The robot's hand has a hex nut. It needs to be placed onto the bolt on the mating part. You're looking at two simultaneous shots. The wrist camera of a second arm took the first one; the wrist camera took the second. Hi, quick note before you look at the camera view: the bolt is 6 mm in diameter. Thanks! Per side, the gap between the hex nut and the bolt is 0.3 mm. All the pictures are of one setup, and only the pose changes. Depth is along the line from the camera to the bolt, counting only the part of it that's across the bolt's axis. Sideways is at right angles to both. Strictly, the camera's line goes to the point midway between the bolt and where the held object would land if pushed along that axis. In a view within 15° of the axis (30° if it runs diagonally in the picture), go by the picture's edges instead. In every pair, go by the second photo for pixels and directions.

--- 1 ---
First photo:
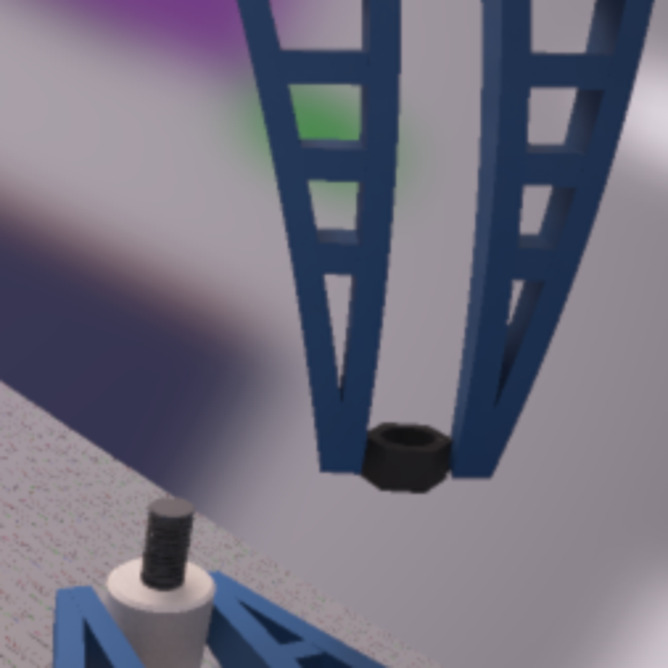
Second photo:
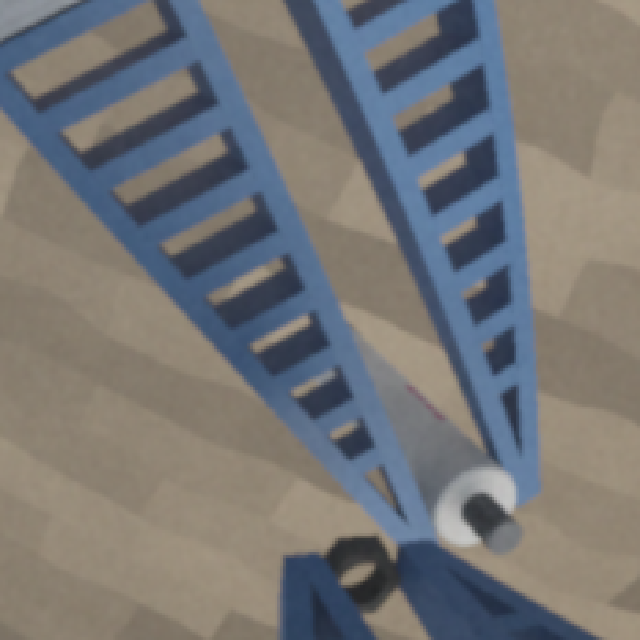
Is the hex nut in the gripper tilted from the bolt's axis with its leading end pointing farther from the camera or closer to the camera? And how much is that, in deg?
2° closer

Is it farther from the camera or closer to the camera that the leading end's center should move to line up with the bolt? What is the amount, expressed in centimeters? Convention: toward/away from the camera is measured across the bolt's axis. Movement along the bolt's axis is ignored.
2.0 cm farther
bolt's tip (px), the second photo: (505, 538)
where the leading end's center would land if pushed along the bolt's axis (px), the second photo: (335, 537)
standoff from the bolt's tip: 0.8 cm

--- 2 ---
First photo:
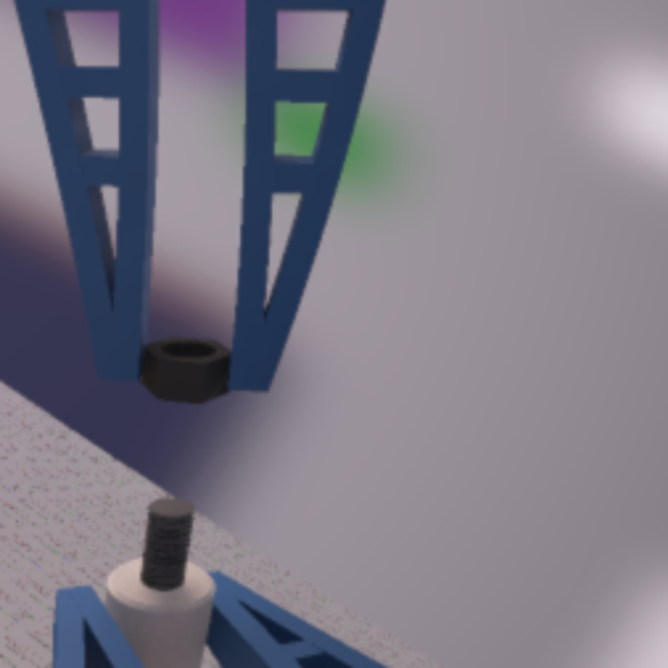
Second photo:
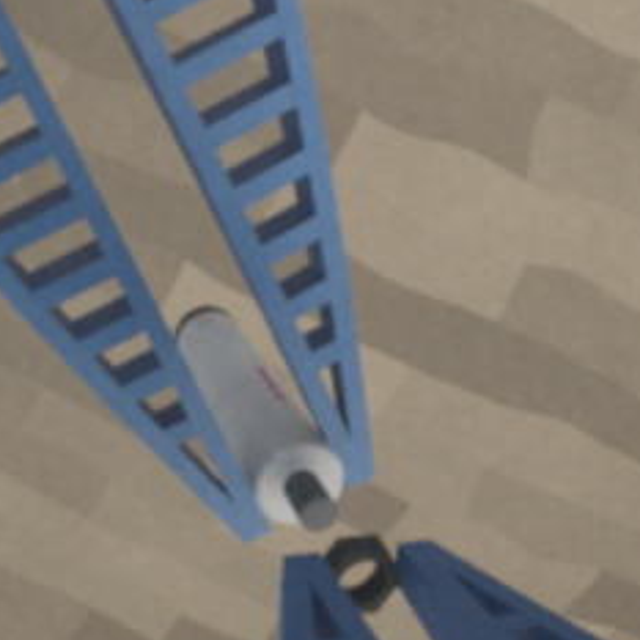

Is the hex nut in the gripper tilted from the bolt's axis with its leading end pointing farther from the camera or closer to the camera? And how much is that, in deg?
0°

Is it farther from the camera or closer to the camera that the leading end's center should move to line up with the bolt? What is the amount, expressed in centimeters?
0.0 cm
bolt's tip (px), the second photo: (319, 515)
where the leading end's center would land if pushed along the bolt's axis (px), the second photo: (319, 515)
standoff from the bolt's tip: 1.6 cm

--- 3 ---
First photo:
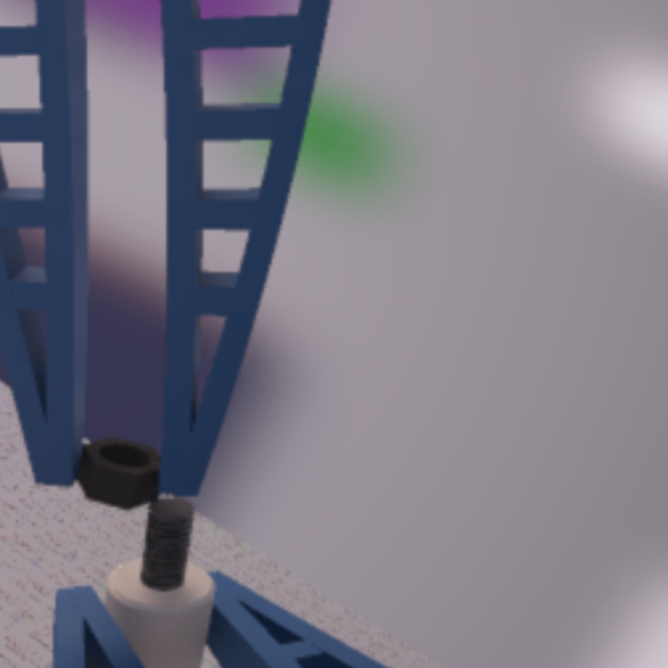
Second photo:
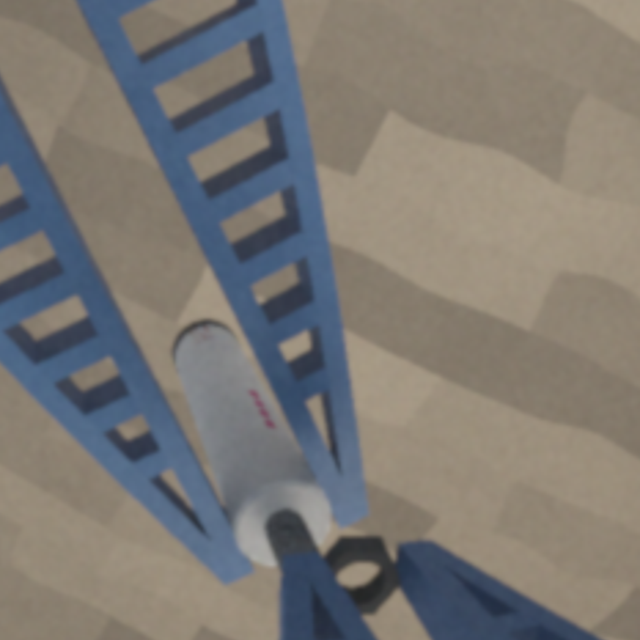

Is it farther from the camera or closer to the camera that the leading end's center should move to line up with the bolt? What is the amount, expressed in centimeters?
0.4 cm closer
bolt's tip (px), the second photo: (300, 561)
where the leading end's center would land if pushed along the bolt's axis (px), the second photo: (353, 562)
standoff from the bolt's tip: 0.1 cm

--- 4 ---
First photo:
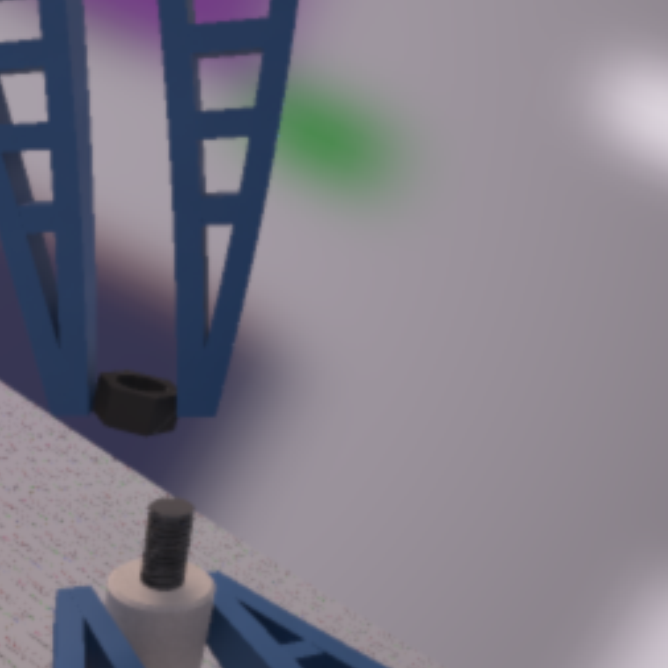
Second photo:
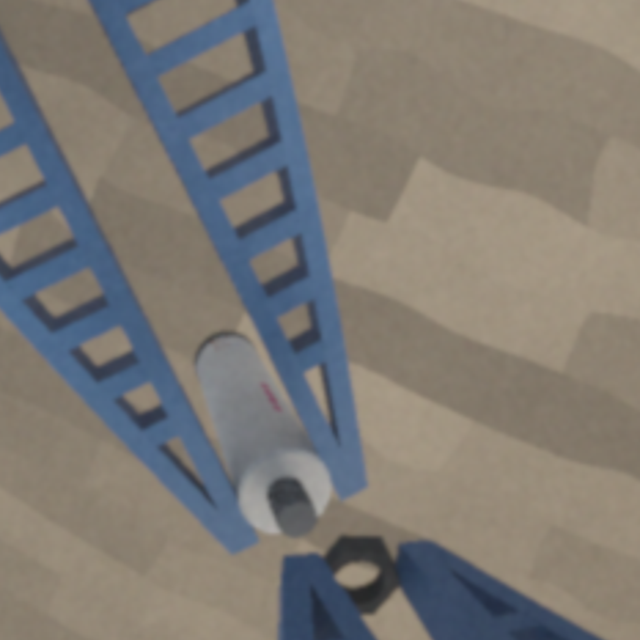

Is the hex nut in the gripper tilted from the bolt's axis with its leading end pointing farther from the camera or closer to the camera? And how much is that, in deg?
0°

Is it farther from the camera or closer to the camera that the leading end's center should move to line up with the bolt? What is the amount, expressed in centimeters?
0.6 cm closer
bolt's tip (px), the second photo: (297, 520)
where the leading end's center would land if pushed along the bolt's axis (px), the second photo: (341, 537)
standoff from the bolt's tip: 1.0 cm

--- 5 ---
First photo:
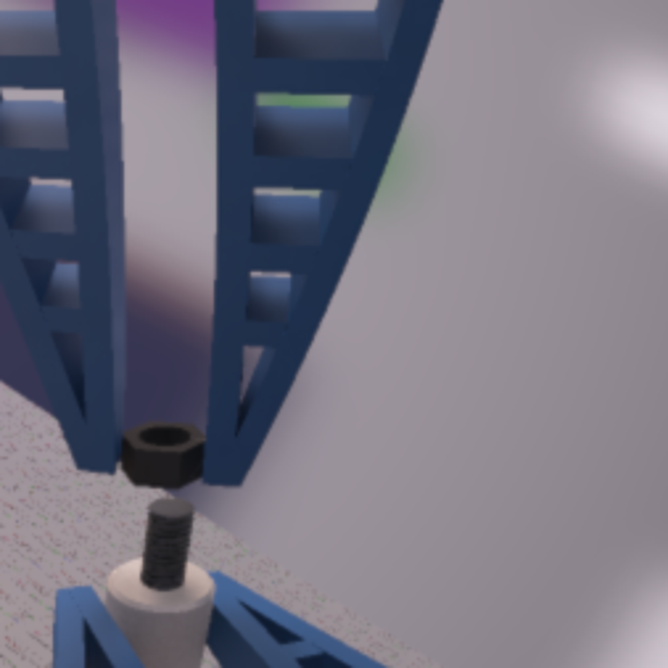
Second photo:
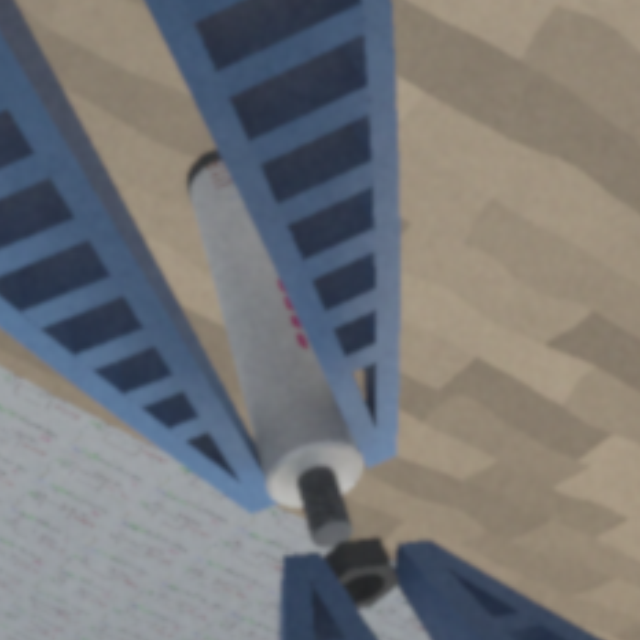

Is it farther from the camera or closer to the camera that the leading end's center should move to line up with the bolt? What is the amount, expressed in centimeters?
0.1 cm closer
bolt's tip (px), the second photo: (332, 535)
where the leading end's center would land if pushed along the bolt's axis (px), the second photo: (343, 537)
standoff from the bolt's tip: 0.4 cm
